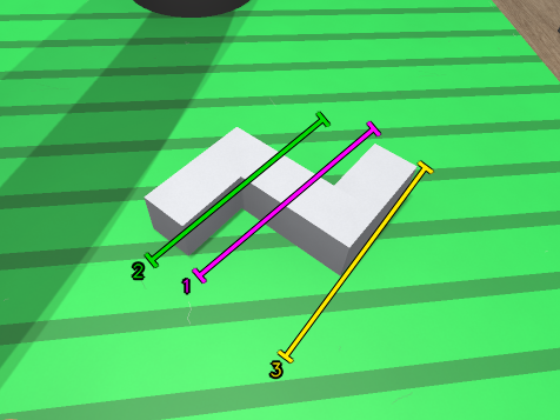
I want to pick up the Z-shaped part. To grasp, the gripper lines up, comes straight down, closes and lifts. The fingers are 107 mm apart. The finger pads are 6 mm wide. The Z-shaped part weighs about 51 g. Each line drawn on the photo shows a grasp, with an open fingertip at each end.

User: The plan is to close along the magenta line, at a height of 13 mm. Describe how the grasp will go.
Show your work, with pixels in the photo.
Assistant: Open fingertips: [199, 275] and [373, 128]
Way in: clear.
The fingers overlap it by 7 mm from their tips.
Width at the pads: 20 mm
Once gripped, the pads press on it head-on.
Weight: about 51 g
Center of mass: [285, 197], 3 mm horizontally from the middle of where it's gripped
The pads can hold that.
Answer: It's held firmly, and lifts cleanly.
